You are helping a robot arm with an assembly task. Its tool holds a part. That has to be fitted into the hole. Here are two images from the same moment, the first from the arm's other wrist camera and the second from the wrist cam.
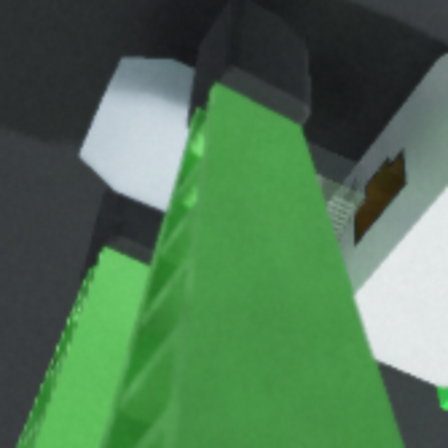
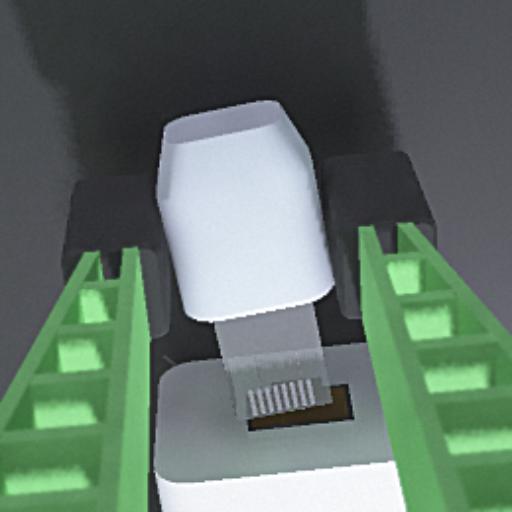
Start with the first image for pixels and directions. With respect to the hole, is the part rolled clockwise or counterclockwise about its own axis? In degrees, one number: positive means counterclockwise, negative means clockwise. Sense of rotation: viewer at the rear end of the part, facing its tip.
+1

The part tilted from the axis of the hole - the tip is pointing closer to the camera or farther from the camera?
Closer

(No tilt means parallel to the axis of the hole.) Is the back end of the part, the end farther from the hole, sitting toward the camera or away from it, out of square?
Away from it

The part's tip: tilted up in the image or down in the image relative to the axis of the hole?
Up

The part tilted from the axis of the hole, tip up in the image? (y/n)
Yes

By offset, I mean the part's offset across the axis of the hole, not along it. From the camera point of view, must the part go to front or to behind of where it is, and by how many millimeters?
To behind, 2 mm

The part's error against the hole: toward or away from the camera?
Toward

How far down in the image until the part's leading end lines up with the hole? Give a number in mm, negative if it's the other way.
-4

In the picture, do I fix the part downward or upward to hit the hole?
Fix it upward in the picture.
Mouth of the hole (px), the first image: x=379, y=197
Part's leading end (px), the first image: x=347, y=212
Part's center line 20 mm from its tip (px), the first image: x=213, y=154
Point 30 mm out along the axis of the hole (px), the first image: x=186, y=105
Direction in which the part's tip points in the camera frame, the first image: [0.90, 0.40, 0.15]
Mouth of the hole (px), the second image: x=299, y=407
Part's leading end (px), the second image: x=283, y=399
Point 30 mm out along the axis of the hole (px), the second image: x=274, y=190
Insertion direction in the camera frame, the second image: [0.12, 0.88, 0.47]
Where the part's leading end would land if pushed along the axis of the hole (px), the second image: x=286, y=426
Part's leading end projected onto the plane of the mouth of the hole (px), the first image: x=373, y=224
